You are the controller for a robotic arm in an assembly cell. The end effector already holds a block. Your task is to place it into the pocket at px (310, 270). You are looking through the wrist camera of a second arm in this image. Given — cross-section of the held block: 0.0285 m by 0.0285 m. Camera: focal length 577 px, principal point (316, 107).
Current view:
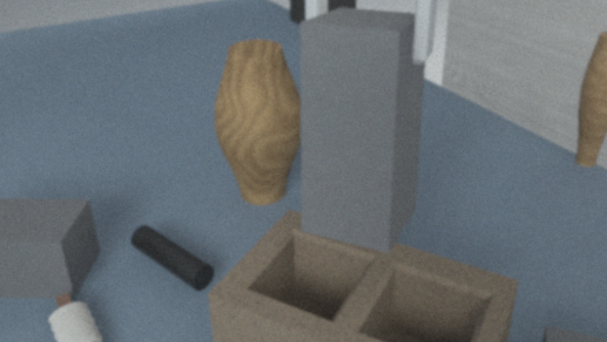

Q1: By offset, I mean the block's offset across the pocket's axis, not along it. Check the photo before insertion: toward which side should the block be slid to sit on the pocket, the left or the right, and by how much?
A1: The left, 16 mm
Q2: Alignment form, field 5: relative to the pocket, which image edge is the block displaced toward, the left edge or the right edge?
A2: Right edge
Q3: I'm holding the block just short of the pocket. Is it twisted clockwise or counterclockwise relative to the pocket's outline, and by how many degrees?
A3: Counterclockwise, 3 degrees.
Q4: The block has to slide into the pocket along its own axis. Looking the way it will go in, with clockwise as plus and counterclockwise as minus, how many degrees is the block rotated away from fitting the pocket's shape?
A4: -3°
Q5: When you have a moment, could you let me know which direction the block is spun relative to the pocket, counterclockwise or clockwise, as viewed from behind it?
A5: Counterclockwise
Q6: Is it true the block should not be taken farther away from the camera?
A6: Yes
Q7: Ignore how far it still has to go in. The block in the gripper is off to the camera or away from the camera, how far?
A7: Away from the camera, 6 mm.
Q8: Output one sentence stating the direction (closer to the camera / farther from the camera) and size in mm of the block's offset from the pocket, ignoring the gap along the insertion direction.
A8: The block is 6 mm farther from the camera.
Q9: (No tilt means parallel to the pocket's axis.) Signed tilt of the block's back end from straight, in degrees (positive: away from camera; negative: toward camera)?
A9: +7°
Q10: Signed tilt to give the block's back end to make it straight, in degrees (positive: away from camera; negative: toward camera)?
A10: -7°
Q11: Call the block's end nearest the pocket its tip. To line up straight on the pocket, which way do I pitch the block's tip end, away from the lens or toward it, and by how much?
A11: Away from the lens, 7°
